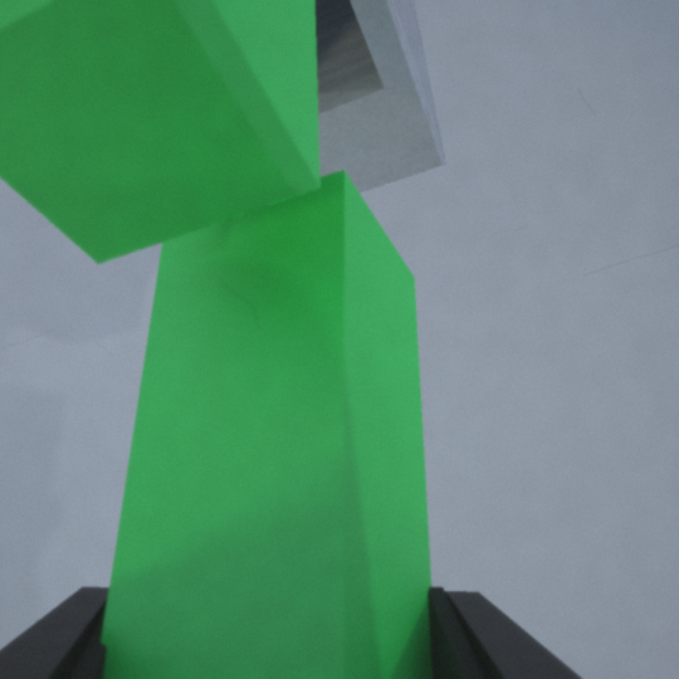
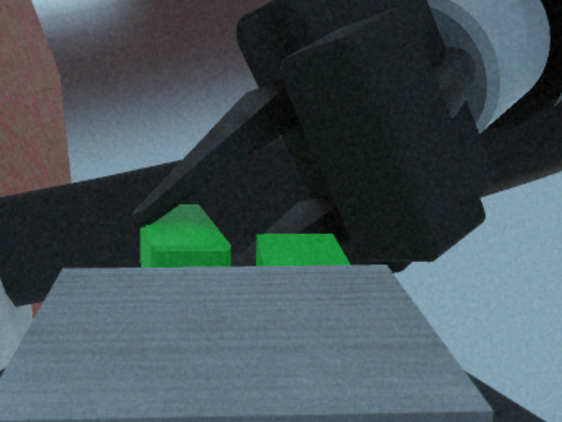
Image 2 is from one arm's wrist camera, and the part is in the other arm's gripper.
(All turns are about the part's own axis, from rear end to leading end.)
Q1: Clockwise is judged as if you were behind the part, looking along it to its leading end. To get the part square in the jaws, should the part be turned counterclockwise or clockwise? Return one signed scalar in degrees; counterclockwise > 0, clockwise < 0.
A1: -29
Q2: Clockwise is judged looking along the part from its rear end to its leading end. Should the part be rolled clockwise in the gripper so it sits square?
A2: yes
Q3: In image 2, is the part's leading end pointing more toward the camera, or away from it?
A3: toward
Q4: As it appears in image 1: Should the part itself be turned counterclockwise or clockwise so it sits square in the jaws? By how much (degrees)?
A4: 29° clockwise
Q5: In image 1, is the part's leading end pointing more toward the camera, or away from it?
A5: away
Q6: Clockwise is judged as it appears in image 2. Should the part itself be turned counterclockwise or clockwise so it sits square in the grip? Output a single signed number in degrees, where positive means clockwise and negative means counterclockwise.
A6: -29
